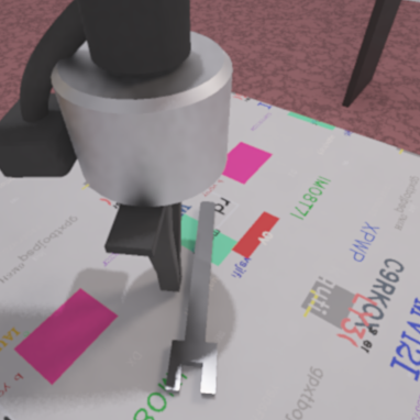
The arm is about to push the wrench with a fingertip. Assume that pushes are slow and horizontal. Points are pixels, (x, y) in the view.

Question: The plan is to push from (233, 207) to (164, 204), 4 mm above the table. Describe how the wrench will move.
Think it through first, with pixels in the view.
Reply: In the view, it goes mostly left.
The center of mass is at (199, 288).
The push's line passes above the center of mass.
Pushing left, above the center of mass, turns it counterclockwise.
Answer: It slides, and turns counterclockwise by about 25° (seen from above).
